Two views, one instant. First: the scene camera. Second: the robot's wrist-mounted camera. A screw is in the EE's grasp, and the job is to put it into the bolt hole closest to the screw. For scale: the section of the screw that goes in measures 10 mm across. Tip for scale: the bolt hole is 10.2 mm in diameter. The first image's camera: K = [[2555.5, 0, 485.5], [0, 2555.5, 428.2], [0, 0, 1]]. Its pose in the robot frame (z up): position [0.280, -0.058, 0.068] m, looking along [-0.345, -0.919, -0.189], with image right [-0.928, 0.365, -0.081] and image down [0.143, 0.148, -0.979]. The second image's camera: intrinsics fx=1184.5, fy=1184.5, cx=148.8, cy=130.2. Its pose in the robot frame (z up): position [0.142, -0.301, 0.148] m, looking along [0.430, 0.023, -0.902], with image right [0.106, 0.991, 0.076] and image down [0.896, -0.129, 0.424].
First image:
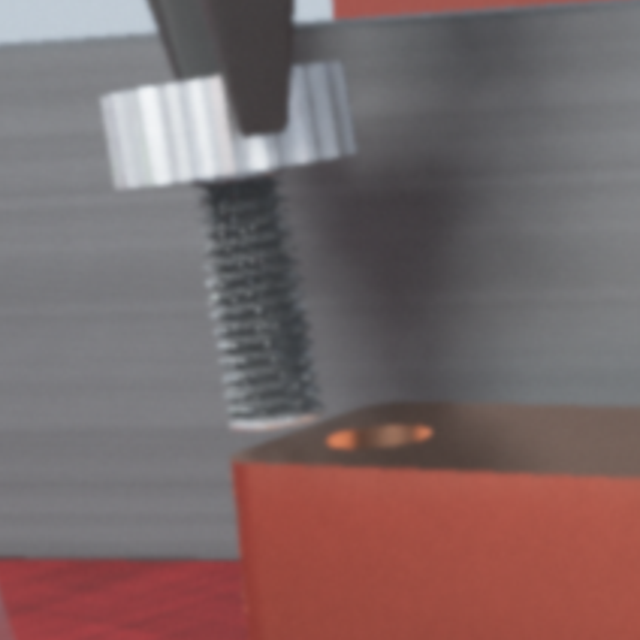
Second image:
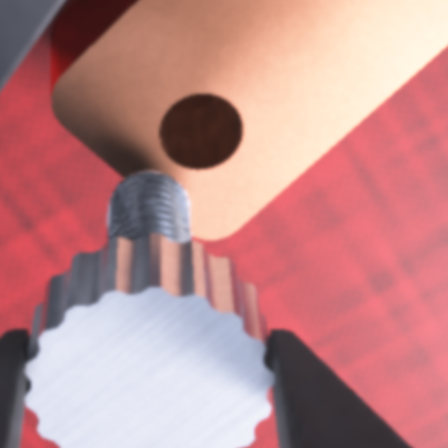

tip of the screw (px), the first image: [277, 421]
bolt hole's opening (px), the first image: [378, 436]
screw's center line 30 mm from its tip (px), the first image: [229, 120]
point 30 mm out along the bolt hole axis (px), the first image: [350, 130]
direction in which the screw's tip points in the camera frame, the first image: [0.15, 0.98, 0.13]
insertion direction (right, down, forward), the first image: [0.08, 0.98, 0.19]
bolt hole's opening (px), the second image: [201, 132]
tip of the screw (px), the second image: [149, 204]
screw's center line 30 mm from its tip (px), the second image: [149, 362]
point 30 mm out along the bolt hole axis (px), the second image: [237, 264]
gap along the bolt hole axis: 1.6 mm
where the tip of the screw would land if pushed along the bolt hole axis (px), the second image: [148, 197]
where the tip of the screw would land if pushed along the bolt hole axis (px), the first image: [279, 437]
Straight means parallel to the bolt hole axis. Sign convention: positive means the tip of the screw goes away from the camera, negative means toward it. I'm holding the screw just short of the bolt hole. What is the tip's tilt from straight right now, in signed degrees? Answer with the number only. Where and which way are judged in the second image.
-1.8
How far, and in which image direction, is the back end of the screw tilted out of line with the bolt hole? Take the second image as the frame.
4.8° to the left
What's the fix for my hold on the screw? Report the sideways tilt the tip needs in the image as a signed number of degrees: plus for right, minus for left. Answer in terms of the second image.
-4.8°
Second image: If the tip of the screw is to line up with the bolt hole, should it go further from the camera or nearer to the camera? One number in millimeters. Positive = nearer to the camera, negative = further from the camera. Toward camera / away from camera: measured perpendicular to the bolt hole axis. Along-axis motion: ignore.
7.3
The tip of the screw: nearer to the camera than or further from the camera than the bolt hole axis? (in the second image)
further
